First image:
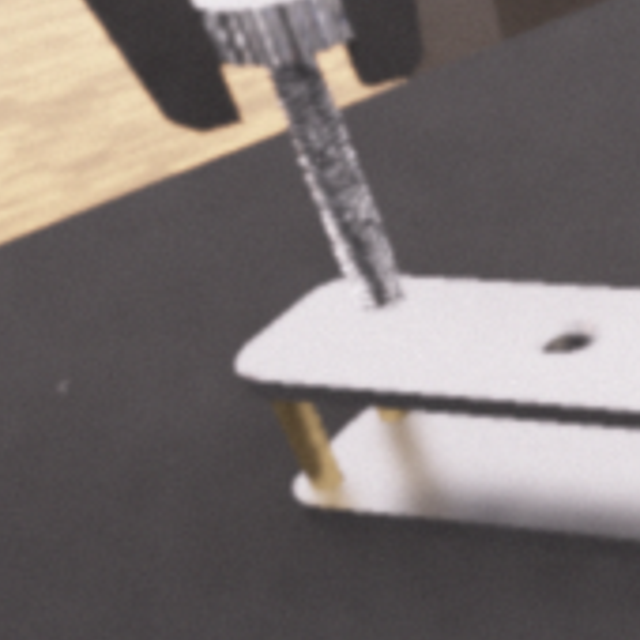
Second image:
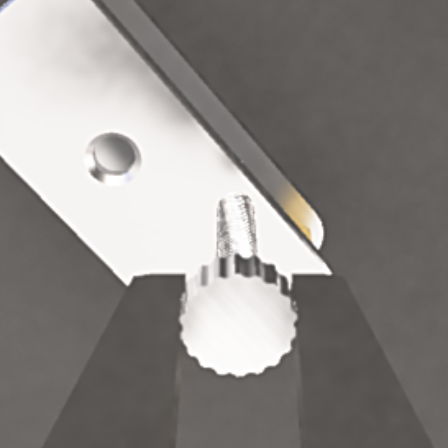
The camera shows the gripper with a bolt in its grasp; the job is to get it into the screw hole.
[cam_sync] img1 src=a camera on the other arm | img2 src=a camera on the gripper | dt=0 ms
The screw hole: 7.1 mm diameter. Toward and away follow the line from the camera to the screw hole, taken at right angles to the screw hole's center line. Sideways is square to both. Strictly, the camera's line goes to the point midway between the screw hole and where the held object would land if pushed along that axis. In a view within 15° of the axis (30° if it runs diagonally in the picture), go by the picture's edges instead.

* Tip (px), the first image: [383, 302]
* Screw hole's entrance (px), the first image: [567, 336]
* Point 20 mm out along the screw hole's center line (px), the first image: [528, 187]
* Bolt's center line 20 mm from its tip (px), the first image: [319, 136]
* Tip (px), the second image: [235, 208]
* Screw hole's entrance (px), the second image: [113, 159]
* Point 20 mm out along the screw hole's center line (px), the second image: [95, 210]
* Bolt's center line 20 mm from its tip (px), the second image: [237, 268]
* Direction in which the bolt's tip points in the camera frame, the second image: [-0.02, -0.38, 0.93]
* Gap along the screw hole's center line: 10.7 mm
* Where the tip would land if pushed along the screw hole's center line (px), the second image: [236, 181]
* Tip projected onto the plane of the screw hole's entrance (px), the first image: [411, 379]

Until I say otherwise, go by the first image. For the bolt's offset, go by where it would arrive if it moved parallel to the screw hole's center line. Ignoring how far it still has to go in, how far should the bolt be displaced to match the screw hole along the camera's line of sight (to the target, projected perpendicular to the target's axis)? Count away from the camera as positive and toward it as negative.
+1.7 mm

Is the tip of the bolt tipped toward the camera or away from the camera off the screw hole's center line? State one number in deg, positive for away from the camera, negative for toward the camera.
+1

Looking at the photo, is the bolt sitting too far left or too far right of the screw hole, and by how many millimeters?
Too far left, 20.8 mm

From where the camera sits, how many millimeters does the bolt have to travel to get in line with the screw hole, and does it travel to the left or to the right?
20.8 mm, to the right

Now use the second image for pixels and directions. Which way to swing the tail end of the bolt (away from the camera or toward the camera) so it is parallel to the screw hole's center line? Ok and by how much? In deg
Away, 1°

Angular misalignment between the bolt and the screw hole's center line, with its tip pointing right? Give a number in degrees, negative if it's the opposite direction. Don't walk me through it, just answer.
-1
